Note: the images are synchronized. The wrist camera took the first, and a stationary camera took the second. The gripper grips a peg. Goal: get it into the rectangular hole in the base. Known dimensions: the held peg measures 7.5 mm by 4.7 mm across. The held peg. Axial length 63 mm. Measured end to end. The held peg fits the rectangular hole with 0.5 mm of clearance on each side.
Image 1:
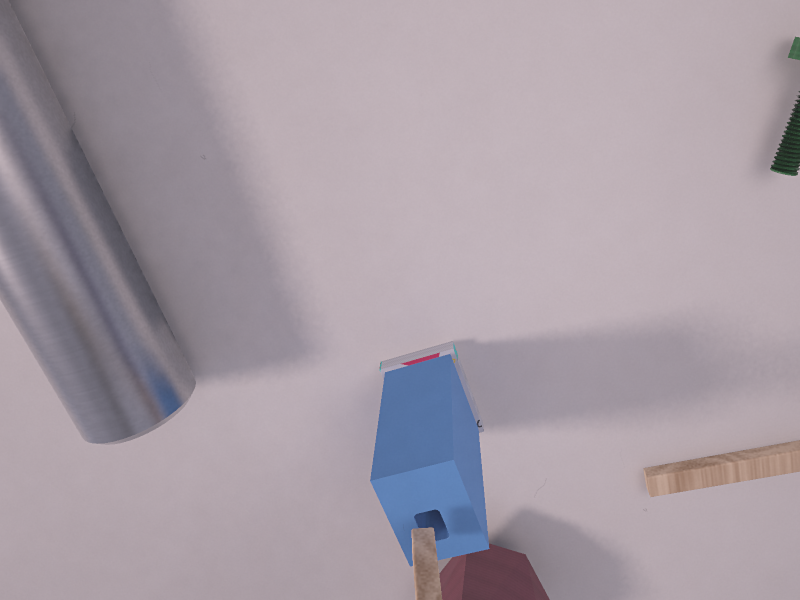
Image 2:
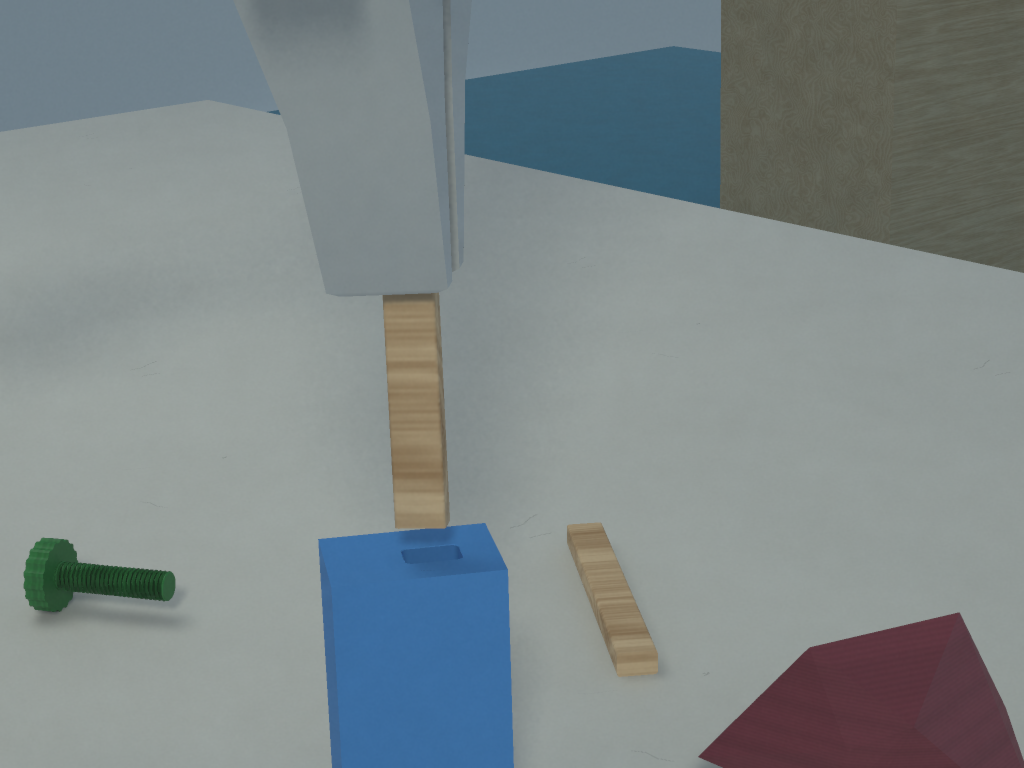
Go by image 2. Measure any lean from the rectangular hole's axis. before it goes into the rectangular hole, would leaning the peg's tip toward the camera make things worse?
yes

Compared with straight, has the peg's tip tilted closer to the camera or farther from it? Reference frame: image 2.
Closer to the camera.

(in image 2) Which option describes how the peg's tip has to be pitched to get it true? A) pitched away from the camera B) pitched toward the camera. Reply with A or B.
A

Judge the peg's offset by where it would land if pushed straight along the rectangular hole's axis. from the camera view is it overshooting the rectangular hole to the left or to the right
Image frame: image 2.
to the left

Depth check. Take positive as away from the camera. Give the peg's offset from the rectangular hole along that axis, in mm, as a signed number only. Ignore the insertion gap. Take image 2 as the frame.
-1.7

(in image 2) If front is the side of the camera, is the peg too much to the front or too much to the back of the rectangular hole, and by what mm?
Too much to the front, 1.7 mm.

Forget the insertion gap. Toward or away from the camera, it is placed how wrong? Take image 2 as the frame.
Too much toward the camera
